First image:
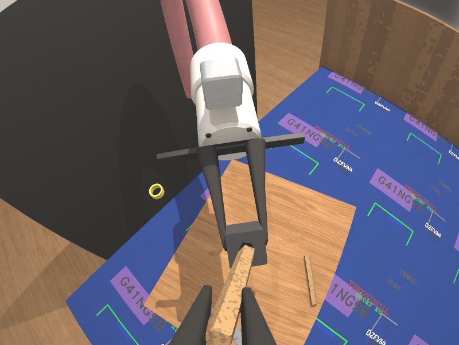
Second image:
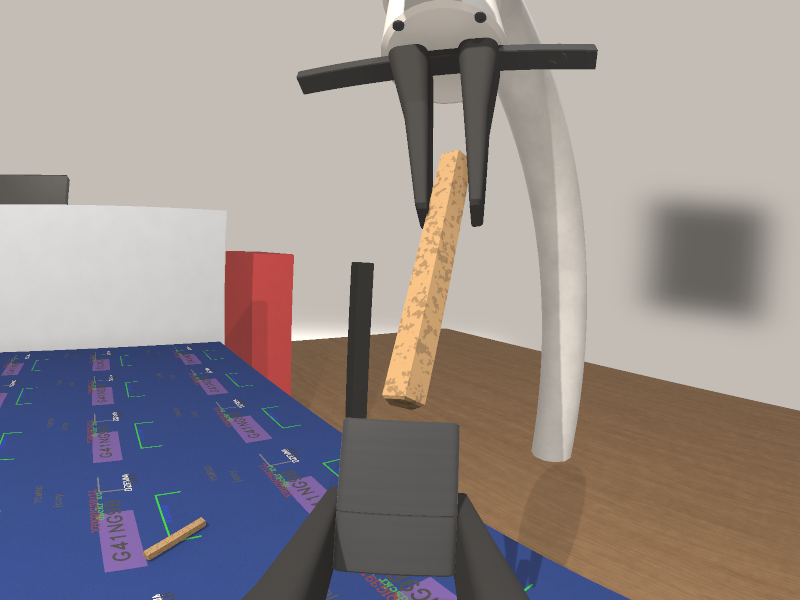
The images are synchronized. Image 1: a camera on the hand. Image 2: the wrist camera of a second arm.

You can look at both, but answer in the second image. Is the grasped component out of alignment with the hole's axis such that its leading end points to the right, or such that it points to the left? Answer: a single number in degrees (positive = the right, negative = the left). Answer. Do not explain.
-10

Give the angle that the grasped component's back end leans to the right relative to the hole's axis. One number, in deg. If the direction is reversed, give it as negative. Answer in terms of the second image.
+10

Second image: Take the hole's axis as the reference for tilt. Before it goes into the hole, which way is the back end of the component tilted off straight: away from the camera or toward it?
The back end is tilted 3° away from the camera.

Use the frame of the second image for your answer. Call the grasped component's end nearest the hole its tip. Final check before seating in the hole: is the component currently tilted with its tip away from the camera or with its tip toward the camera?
It is tilted with its tip 3° toward the camera.

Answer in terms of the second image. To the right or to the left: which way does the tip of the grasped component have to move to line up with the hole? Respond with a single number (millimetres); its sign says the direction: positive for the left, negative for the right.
0

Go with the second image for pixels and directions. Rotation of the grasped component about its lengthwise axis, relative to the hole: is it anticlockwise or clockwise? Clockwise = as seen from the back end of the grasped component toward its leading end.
clockwise
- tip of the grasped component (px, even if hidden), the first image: (247, 252)
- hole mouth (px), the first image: (246, 249)
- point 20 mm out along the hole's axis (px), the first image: (248, 259)
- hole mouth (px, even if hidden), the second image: (401, 428)
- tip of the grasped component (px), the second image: (402, 404)
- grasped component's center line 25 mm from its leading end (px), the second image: (422, 314)
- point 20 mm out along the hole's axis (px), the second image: (405, 350)
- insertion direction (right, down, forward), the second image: [-0.05, 0.91, -0.42]
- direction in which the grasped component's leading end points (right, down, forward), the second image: [-0.22, 0.86, -0.46]
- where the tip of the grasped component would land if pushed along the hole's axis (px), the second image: (401, 428)
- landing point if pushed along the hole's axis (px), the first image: (246, 249)
